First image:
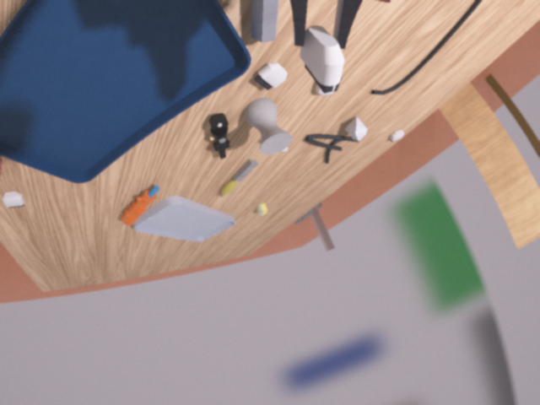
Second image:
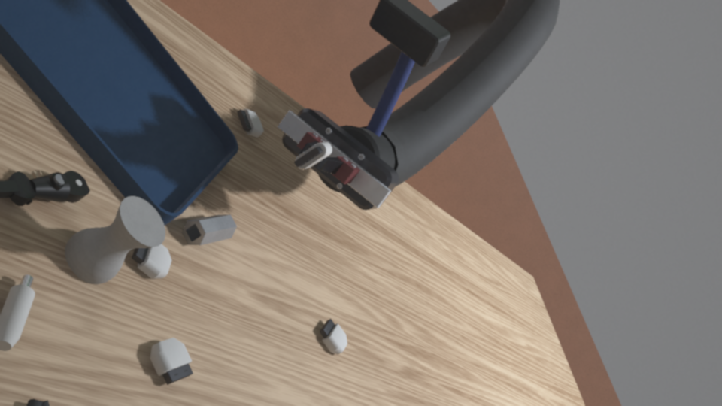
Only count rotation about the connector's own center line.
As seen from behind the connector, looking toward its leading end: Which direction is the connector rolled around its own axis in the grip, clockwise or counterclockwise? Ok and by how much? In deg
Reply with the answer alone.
Counterclockwise, 22°
